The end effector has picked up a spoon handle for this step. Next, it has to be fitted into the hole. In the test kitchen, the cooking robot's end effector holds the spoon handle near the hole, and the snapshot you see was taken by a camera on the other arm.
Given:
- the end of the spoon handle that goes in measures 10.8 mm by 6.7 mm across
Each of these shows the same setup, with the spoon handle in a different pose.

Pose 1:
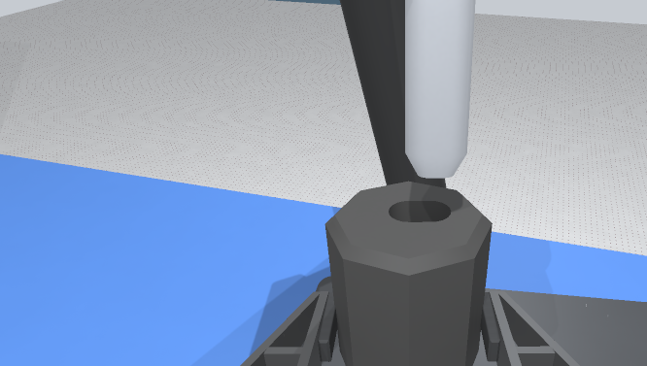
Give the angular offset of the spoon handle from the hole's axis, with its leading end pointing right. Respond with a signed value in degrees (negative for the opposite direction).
0.0
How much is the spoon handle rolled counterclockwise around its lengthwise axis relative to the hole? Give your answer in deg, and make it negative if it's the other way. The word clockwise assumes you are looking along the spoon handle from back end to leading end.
0.8
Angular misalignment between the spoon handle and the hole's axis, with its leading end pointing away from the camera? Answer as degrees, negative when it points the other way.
-7.5
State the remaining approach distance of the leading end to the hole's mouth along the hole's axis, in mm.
9.9 mm

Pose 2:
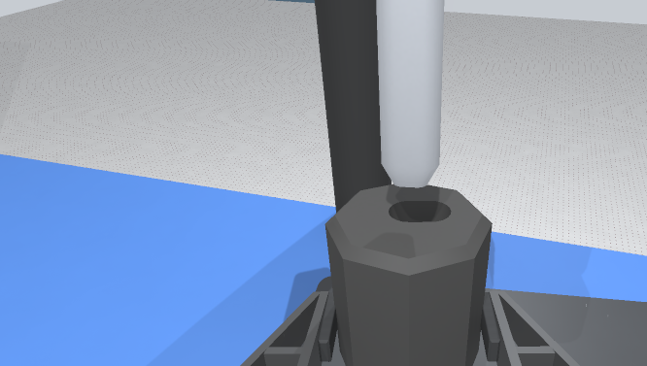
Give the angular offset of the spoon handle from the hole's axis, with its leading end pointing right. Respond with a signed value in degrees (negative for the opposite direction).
0.1
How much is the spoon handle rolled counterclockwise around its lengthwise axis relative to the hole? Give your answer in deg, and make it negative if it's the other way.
-8.1
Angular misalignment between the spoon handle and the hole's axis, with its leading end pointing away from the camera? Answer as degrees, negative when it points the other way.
-4.4
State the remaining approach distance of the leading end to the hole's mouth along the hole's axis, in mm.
6.2 mm

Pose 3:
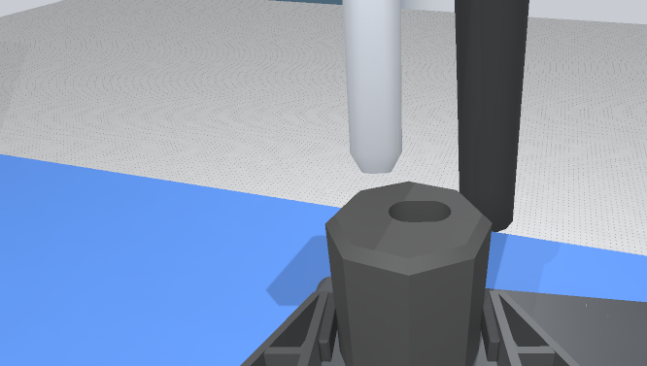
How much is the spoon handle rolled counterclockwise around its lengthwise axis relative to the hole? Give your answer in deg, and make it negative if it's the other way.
0.7
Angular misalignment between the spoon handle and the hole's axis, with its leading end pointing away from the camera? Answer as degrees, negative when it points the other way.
-10.3
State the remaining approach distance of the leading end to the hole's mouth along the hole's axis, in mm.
3.6 mm

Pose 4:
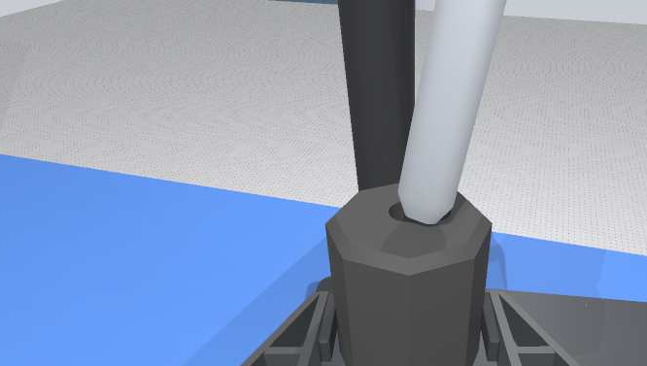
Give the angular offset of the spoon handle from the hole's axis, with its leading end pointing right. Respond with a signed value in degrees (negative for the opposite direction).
-11.0
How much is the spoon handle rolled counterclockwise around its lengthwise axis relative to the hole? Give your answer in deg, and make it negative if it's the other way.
-23.7
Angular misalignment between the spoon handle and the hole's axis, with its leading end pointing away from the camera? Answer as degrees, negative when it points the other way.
-6.0
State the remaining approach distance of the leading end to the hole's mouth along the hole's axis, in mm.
0.8 mm

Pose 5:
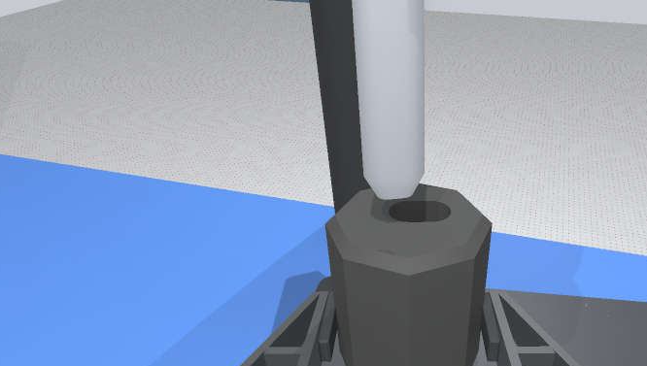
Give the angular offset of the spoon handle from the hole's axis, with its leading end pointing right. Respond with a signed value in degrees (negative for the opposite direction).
0.8
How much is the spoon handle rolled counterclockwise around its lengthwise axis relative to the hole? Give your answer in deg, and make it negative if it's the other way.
11.3
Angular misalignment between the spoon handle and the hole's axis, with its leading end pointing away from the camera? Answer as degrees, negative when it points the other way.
-4.6
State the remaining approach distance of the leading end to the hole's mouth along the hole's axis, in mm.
6.6 mm

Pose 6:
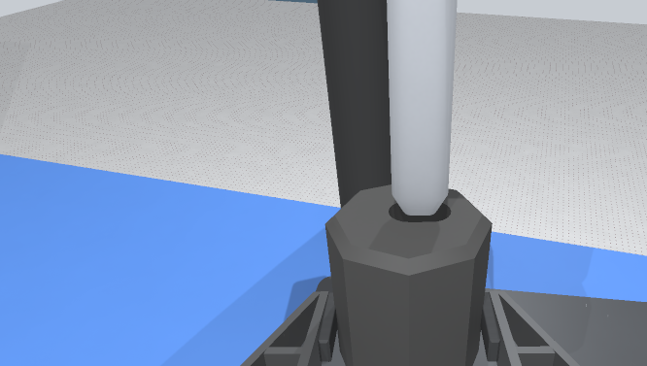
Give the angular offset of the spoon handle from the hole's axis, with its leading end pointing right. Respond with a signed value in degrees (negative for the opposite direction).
0.0
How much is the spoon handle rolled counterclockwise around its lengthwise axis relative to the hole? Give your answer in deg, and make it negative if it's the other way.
0.0
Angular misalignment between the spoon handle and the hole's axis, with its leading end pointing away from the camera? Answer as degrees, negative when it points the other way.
0.0
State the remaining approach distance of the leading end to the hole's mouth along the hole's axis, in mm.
0.2 mm

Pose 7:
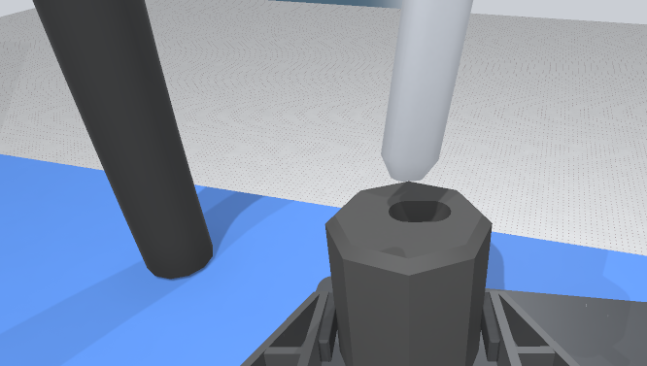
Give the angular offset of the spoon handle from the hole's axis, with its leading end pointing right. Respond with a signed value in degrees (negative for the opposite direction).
-9.4
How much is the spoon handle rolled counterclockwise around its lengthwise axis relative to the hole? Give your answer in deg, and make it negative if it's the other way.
21.6
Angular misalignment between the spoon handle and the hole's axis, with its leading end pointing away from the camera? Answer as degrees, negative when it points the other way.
1.2
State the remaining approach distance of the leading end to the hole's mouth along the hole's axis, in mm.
8.5 mm

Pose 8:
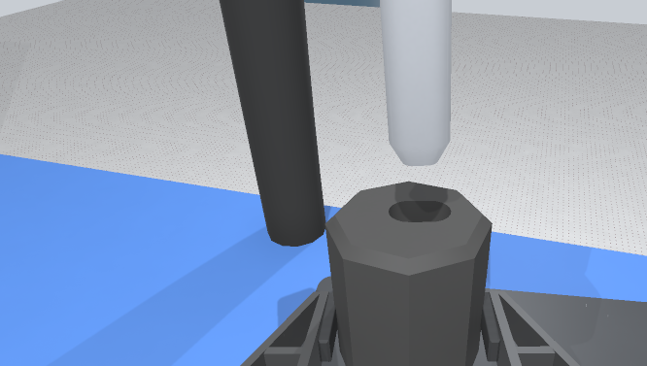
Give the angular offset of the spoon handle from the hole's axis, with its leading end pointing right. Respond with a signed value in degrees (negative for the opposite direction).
2.0
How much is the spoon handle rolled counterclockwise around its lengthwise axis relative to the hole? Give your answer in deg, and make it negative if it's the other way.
0.5
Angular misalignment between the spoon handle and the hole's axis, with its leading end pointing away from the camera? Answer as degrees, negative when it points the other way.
0.6
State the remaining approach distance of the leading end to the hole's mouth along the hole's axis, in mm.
11.5 mm
